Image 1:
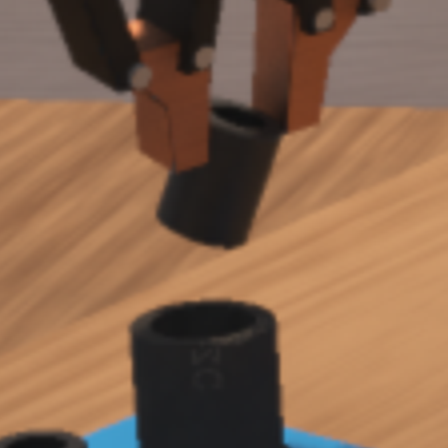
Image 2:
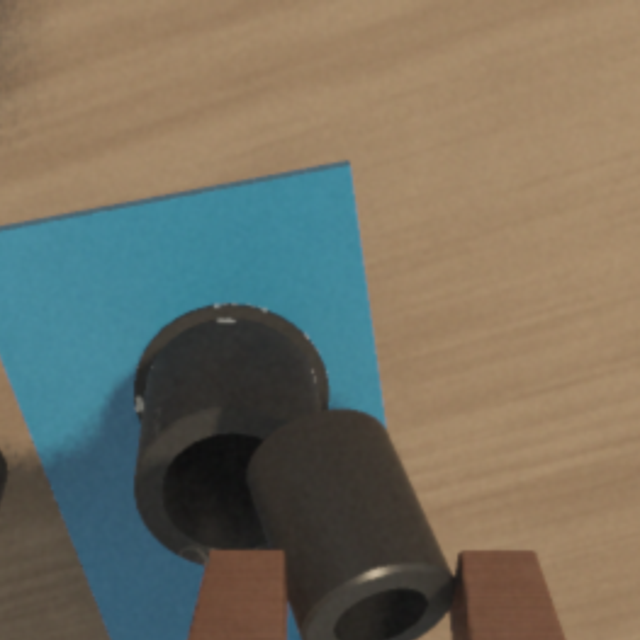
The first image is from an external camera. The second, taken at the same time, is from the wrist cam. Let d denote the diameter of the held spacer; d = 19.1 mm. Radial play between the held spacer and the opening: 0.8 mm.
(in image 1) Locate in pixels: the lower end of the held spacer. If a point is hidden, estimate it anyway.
[201, 226]

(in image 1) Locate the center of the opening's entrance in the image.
[202, 322]

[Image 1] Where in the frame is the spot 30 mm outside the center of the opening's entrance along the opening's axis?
[192, 174]

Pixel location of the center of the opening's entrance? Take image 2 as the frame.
[232, 494]

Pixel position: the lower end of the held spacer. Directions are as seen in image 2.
[319, 462]

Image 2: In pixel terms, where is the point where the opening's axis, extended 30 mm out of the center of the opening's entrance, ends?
[233, 630]

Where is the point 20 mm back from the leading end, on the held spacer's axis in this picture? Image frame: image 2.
[368, 587]

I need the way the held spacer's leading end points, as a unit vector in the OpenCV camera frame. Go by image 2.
[-0.29, -0.80, 0.53]

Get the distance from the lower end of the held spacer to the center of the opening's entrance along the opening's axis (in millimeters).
14.0 mm

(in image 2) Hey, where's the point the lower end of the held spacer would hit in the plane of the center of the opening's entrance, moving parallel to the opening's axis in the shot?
[312, 408]

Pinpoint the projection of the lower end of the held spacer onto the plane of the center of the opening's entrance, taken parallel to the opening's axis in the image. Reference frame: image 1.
[205, 293]

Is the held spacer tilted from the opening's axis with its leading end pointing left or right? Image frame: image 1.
left

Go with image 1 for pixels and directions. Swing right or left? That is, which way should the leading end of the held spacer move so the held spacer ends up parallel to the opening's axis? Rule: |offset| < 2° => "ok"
right

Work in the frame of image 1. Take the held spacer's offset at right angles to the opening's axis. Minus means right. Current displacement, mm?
-1.0 mm

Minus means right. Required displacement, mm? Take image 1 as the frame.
1.0 mm

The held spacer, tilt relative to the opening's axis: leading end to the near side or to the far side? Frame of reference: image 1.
far side

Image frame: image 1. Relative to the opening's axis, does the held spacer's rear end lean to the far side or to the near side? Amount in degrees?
near side, 6°

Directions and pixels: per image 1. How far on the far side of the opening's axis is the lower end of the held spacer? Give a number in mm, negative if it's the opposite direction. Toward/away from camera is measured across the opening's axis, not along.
18.1

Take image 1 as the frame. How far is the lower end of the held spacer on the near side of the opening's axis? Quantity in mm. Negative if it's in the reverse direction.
-18.1
